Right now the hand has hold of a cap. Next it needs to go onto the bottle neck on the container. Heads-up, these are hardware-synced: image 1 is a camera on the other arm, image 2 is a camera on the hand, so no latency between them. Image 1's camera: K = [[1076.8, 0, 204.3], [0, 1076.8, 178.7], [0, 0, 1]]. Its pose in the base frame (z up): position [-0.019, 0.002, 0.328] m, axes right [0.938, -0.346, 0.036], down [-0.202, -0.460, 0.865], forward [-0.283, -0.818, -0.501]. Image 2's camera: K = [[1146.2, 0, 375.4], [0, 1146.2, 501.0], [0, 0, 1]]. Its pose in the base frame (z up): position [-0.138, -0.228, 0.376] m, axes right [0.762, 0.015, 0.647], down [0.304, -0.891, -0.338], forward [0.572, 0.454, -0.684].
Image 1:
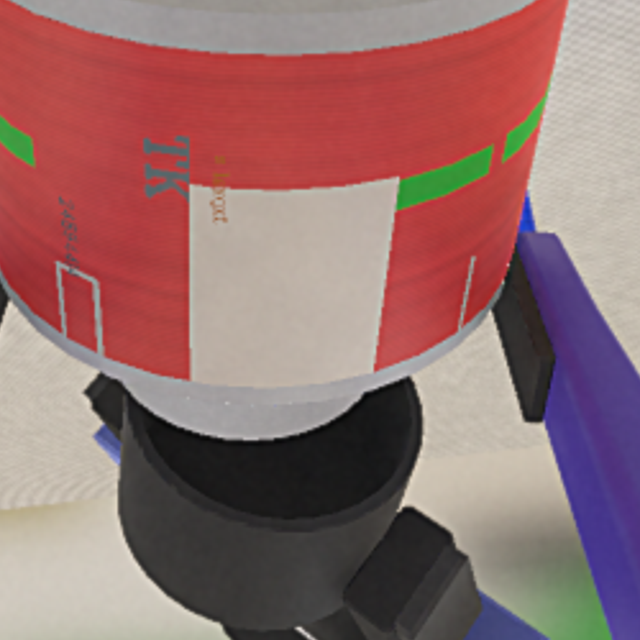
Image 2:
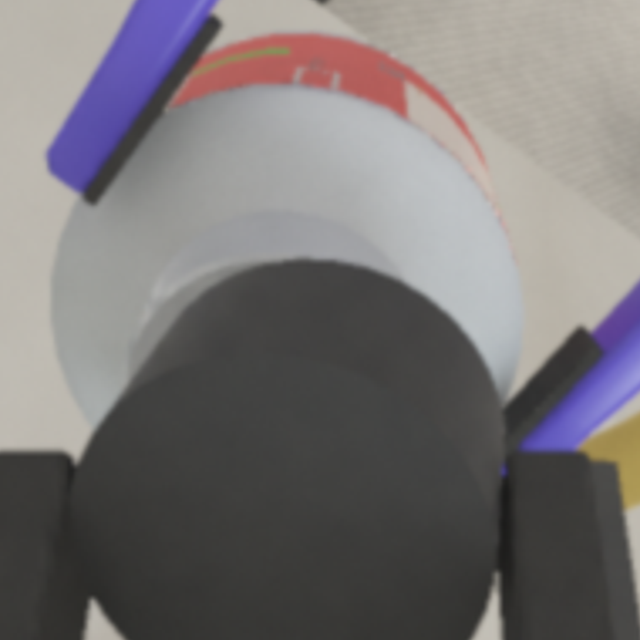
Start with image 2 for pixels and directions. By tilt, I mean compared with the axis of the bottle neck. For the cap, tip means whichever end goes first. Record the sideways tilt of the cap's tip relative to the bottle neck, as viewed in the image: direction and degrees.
Right, 7°
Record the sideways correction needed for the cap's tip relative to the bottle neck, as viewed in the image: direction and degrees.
Left, 7°
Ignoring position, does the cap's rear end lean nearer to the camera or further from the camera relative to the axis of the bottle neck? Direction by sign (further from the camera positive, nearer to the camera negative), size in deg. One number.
1
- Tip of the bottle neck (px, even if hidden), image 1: (244, 338)
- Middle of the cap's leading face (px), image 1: (275, 397)
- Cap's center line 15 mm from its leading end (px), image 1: (262, 454)
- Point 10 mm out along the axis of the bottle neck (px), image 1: (242, 384)
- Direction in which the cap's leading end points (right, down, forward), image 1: [0.10, -0.76, -0.65]
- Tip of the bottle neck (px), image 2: (275, 403)
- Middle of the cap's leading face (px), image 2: (322, 432)
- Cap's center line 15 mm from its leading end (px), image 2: (301, 491)
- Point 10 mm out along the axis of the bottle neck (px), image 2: (269, 438)
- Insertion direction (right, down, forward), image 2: [0.00, -0.52, 0.86]
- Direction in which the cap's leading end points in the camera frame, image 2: [0.12, -0.51, 0.85]
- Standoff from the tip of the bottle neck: 8.1 mm
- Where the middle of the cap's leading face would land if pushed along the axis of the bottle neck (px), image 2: (324, 404)
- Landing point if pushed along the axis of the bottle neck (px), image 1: (277, 359)
